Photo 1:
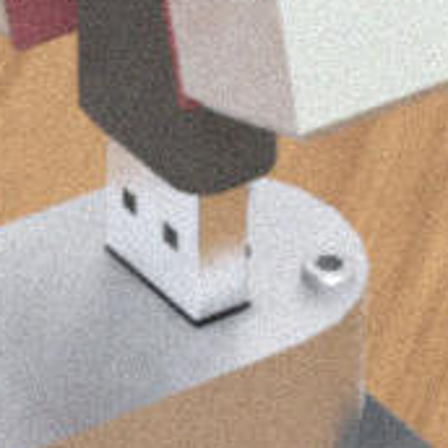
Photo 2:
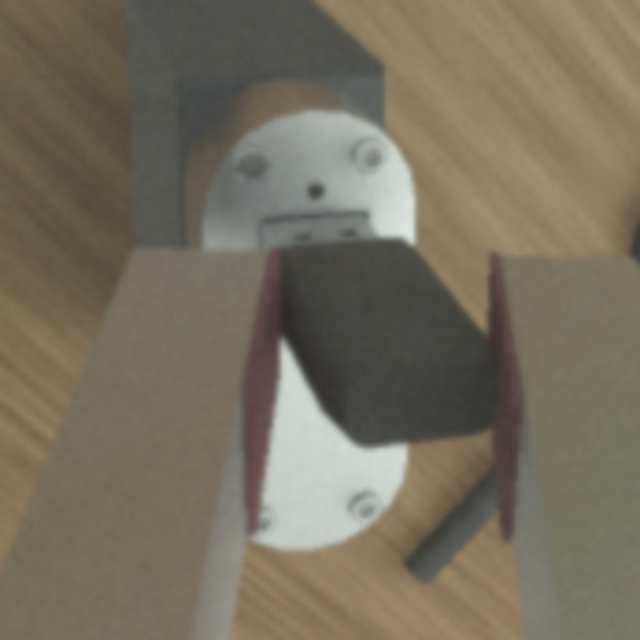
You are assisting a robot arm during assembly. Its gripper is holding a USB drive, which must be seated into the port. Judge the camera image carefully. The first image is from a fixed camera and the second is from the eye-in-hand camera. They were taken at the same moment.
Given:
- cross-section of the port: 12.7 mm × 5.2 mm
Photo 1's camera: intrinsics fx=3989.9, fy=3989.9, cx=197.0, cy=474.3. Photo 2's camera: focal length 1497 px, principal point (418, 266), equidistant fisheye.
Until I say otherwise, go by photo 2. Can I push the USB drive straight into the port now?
Yes. It's lined up and straight, so guide it straight in.
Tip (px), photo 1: (175, 273)
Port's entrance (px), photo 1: (177, 277)
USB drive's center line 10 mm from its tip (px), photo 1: (176, 159)
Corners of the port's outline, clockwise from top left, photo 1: (100, 247), (158, 225), (255, 307), (196, 330)
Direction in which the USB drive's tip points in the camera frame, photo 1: [-0.01, 0.79, 0.62]
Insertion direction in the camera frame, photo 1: [-0.01, 0.79, 0.62]
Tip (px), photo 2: (313, 235)
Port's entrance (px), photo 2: (315, 235)
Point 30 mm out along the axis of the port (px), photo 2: (389, 347)
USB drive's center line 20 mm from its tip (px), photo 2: (359, 306)
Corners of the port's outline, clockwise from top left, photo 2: (260, 218), (369, 209), (368, 251), (260, 261)
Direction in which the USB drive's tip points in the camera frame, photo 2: [-0.30, -0.38, 0.88]
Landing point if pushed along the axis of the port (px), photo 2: (312, 235)
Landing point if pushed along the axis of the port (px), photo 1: (175, 275)
